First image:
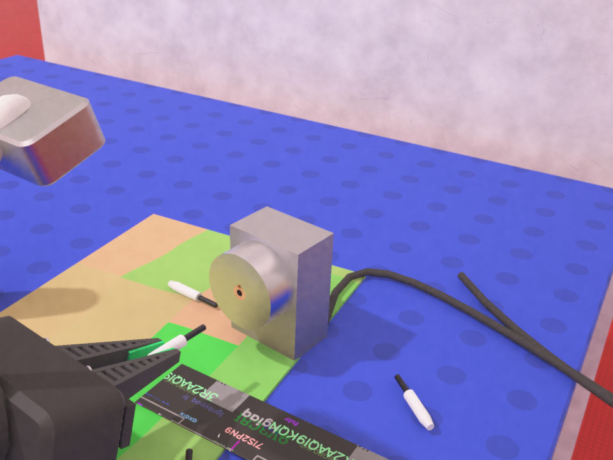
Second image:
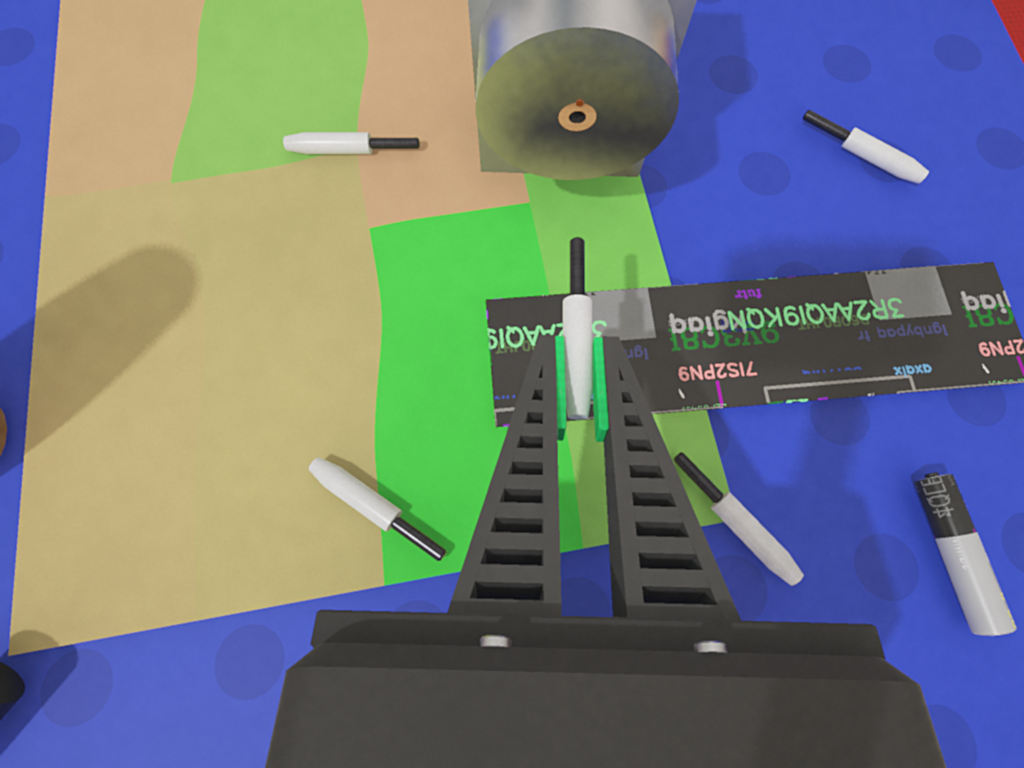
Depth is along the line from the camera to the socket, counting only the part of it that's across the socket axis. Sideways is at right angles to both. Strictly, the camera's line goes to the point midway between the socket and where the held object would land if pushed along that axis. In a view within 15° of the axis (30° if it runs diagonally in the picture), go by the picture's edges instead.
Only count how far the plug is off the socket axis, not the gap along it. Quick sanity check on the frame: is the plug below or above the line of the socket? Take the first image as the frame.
Below

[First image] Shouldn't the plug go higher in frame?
Yes

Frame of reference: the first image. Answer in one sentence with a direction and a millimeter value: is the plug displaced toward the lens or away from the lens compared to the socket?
It is displaced 5.3 mm away from the lens.
